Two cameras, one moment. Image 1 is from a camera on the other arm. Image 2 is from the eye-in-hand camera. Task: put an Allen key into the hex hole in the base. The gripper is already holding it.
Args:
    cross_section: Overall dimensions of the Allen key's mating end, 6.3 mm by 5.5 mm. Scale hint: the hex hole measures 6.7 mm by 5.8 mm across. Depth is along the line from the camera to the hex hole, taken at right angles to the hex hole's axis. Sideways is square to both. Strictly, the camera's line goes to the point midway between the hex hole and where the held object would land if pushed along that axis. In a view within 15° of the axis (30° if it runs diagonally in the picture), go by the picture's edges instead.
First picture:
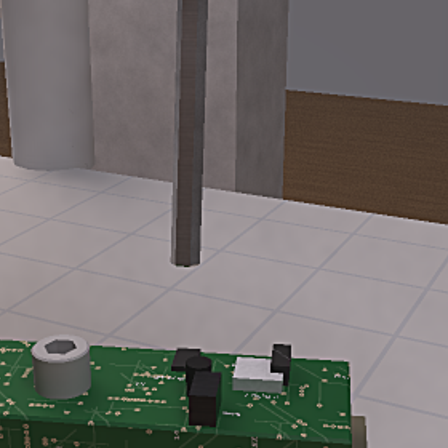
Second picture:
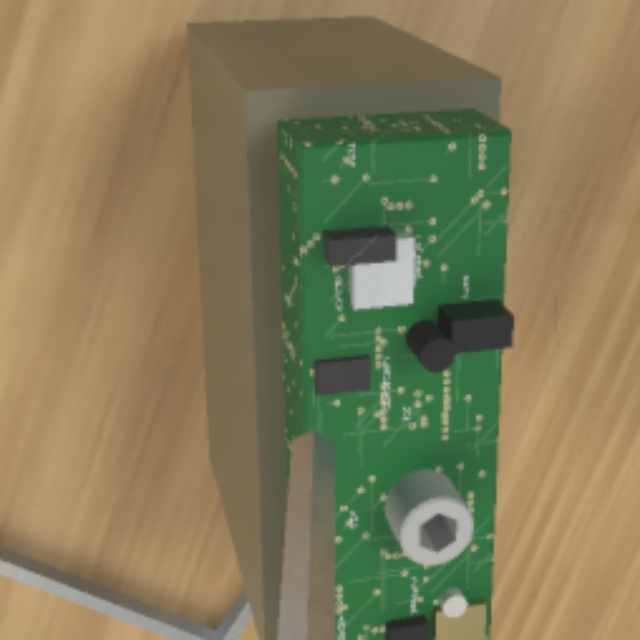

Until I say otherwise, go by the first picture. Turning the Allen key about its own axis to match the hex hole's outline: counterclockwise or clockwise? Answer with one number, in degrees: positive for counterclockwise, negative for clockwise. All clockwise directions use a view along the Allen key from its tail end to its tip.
+3
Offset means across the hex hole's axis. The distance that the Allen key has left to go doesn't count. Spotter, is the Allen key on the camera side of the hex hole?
No
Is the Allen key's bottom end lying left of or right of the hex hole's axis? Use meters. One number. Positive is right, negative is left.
+0.026
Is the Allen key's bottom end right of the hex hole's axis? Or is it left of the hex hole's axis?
Right
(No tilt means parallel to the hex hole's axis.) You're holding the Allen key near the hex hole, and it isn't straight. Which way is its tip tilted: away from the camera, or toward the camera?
toward
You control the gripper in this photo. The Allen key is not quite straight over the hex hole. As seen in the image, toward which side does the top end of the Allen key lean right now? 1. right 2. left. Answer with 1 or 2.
1
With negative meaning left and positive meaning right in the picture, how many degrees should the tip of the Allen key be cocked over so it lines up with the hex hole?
3°
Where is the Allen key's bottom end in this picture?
(185, 264)
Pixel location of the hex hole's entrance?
(60, 346)
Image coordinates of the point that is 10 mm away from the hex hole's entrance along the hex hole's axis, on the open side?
(57, 301)
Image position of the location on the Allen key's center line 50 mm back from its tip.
(192, 22)
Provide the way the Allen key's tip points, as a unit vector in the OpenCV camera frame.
[-0.03, 0.99, 0.16]
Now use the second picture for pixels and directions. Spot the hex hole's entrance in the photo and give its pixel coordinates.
(437, 533)
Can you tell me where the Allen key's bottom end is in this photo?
(312, 450)
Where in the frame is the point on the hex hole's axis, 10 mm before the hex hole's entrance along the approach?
(460, 572)
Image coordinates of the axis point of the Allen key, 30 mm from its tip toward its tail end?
(307, 593)
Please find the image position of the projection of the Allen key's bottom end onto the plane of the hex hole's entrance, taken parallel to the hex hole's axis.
(296, 415)
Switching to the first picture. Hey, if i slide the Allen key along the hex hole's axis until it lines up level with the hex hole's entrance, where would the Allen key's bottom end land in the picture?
(185, 308)
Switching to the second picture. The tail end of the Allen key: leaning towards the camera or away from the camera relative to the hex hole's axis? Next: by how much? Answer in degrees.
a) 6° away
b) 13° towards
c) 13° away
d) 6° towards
d
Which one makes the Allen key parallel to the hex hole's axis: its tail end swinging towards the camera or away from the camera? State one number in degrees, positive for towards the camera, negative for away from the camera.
-6
